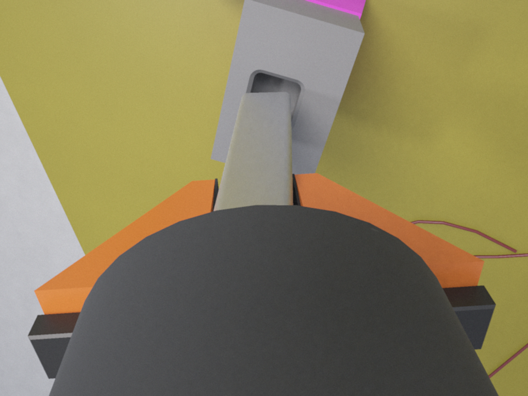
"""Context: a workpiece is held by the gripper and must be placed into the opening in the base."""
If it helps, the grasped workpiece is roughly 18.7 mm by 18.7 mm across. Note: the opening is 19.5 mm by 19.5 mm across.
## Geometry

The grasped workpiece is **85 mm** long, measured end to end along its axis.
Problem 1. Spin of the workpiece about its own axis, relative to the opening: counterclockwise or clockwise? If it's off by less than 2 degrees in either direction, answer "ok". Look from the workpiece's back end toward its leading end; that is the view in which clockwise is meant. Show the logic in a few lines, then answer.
Across its leading end, its midline runs from (244, 116) to (289, 114)
Matched to the opening, that would run from (244, 109) to (288, 121)
So it's rolled about 17° counterclockwise
=> Counterclockwise
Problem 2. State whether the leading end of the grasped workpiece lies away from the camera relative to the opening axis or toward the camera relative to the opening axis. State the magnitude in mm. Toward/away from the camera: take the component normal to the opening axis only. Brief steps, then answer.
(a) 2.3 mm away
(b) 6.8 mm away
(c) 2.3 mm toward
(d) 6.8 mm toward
Leading end at (266, 115), opening at (272, 101)
Gap along the axis ≈ 10.4 mm
Pushed straight in, it lands at (269, 106)
Its miss has a component of 5.4 px away from the camera
Scale that way ≈ 2.37 px/mm
Offset = 5.4 / 2.37 = 2.3 mm
=> a
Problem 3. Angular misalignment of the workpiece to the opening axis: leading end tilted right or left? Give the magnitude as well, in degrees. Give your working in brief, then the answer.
Leading end at (266, 115)
50 mm back along its center line: (260, 178)
If it were straight, that would be at (248, 175)
The difference has a component of 13.0 px right
At about 3.4 px/mm, that's 13.0 / 3.4 = 3.8 mm
Its back end leans asin(3.8 / 50) = 4° that way, so its leading end points left
=> 4 degrees left
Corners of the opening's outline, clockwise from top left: (255, 72), (302, 85), (289, 130), (244, 117)
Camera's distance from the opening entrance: 19.0 cm
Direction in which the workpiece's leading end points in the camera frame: [0.04, -0.53, 0.85]
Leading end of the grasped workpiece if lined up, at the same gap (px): (269, 110)
